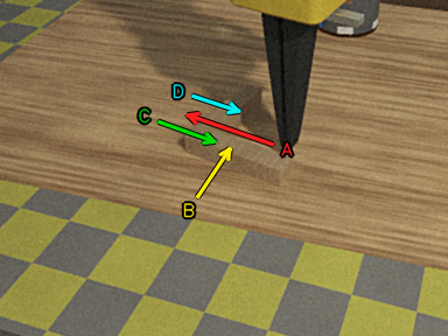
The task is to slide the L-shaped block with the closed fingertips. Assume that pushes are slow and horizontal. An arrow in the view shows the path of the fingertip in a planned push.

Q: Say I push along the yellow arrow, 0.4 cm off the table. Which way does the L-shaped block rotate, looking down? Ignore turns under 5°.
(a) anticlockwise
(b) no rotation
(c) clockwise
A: b
